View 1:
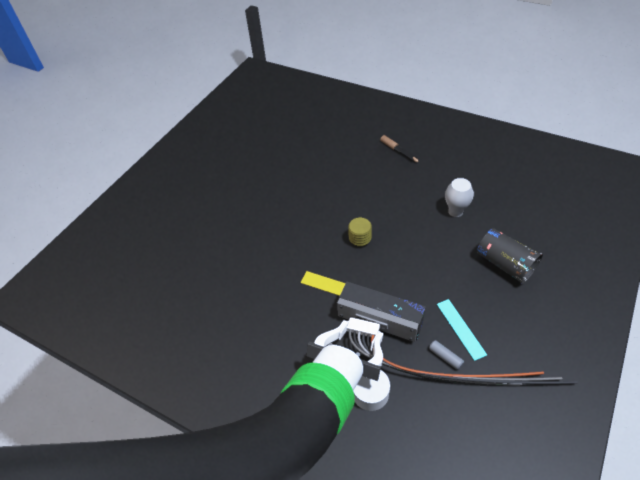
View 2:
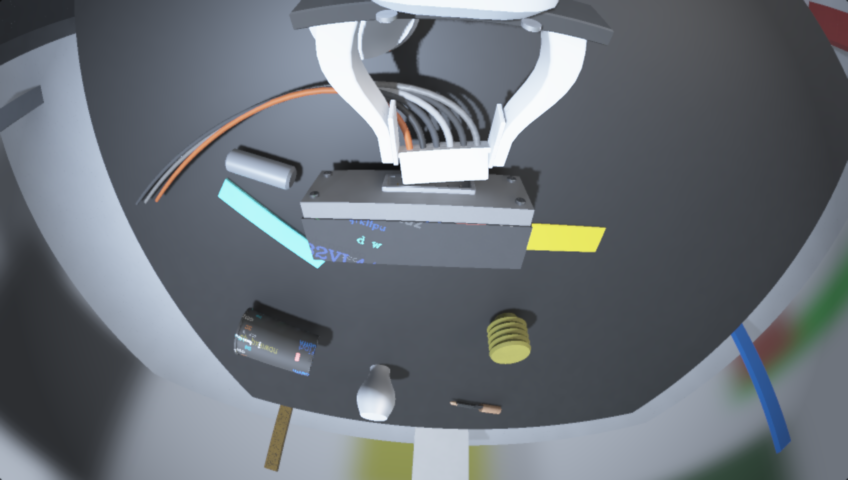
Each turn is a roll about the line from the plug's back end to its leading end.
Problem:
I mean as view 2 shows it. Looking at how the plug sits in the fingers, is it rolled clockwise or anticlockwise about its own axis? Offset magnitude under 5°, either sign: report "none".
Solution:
none
